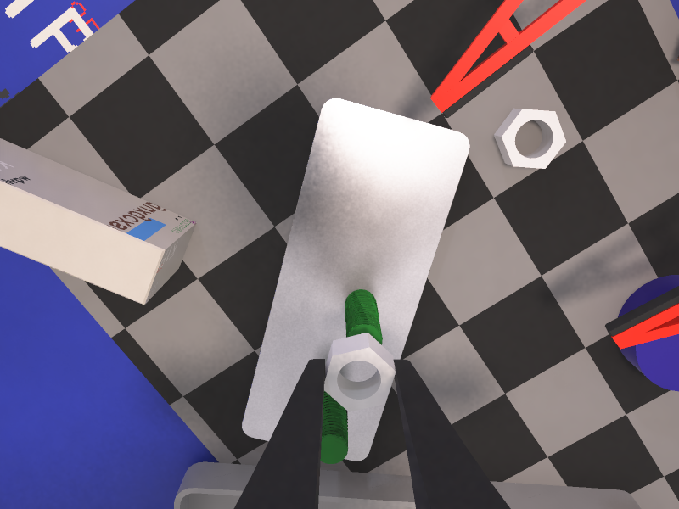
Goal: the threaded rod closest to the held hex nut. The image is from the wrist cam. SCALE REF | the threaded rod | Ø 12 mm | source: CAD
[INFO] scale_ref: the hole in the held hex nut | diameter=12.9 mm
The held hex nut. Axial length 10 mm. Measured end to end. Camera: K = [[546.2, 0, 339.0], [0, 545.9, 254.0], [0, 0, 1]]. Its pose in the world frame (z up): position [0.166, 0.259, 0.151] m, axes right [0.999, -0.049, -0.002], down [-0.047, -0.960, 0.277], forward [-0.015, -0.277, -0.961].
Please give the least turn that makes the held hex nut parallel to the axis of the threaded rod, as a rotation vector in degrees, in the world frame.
[-1, 0, 0]

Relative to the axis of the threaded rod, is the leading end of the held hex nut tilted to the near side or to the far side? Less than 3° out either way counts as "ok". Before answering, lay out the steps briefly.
Leading end at (357,363)
10 mm back along its center line: (359,379)
If it were straight, that would be at (358,379)
The difference has a component of 0.6 px to the far side
At about 3.06 px/mm, that's 0.6 / 3.06 = 0.2 mm
Its tail end leans asin(0.2 / 10) = 1° that way, so its leading end points to the near side
=> ok

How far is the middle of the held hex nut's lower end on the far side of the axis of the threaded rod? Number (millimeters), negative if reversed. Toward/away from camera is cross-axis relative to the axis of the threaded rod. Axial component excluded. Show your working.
Leading end at (357,363), threaded rod at (364,341)
Gap along the axis ≈ 6.2 mm
Pushed straight on, it lands at (357,354)
Its miss has a component of 12.0 px to the far side
Scale that way ≈ 2.85 px/mm
Offset = 12.0 / 2.85 = 4.2 mm
=> 4.2
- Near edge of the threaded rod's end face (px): (363,325)
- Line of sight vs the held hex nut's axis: 29°
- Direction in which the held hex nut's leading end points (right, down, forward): [0.00, -0.30, 0.95]
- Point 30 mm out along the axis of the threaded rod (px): (369,390)
